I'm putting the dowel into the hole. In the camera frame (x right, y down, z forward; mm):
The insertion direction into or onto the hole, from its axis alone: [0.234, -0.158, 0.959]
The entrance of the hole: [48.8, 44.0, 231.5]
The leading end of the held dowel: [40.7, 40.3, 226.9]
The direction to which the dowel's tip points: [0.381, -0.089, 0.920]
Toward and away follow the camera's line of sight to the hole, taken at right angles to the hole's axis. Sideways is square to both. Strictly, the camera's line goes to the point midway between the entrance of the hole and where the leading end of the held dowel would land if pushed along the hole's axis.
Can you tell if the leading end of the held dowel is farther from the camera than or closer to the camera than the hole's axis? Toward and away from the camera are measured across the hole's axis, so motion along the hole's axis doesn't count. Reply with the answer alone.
Closer

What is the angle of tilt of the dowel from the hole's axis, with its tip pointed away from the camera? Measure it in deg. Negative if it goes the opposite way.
3

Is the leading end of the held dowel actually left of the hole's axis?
Yes

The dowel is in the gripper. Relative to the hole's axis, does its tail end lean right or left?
Left
